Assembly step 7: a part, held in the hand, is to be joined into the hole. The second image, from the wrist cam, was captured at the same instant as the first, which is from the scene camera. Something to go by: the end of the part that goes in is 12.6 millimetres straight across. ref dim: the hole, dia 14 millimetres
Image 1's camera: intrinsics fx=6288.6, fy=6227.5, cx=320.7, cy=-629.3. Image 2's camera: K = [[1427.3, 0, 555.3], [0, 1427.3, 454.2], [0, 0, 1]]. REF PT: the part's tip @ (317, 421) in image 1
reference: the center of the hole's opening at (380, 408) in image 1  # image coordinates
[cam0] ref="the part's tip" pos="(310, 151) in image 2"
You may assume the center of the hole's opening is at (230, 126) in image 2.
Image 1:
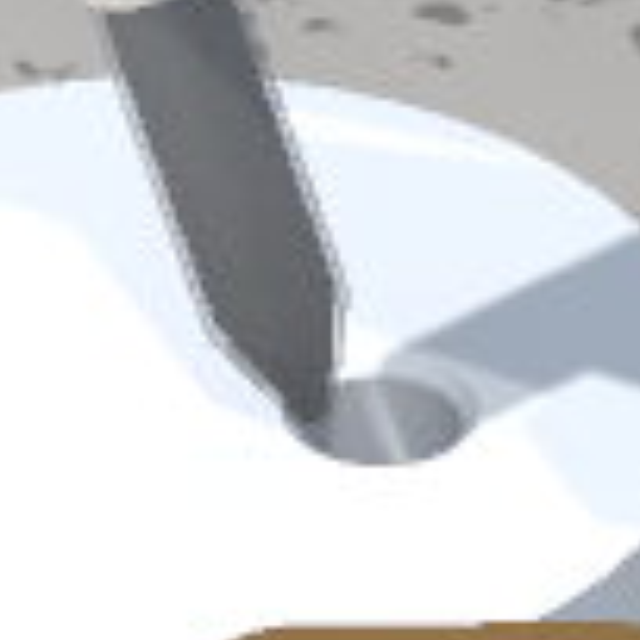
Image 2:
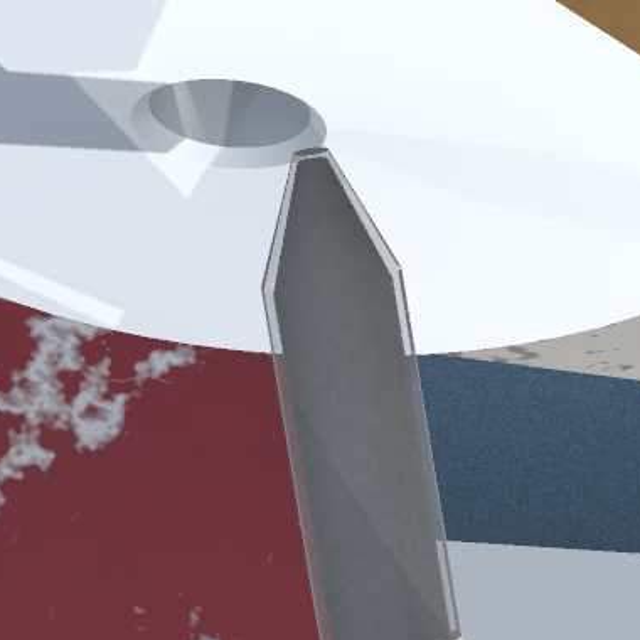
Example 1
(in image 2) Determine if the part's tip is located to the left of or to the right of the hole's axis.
Right
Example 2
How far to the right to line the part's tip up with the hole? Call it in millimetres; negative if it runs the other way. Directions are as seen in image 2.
-7.1
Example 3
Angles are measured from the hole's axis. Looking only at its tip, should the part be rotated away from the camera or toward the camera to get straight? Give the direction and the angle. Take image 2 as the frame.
Away from the camera, 15°
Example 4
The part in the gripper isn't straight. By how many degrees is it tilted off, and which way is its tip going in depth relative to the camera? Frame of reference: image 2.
15°, tip toward the camera
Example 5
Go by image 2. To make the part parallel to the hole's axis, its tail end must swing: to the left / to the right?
Left
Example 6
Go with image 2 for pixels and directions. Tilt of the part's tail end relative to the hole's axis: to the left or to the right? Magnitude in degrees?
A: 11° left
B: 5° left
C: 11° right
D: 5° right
C
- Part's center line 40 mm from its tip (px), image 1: (172, 19)
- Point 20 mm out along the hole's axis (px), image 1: (382, 212)
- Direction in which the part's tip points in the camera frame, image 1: [0.30, 0.89, 0.34]
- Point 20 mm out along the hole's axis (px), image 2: (223, 341)
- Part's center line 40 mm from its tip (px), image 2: (383, 593)
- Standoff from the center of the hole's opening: 1.9 mm
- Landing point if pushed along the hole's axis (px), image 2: (311, 132)
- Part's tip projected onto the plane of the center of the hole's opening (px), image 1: (316, 439)
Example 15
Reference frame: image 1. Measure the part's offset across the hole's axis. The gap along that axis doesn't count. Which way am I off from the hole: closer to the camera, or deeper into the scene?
Closer to the camera.
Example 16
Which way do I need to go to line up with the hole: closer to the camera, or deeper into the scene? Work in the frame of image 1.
Deeper into the scene.
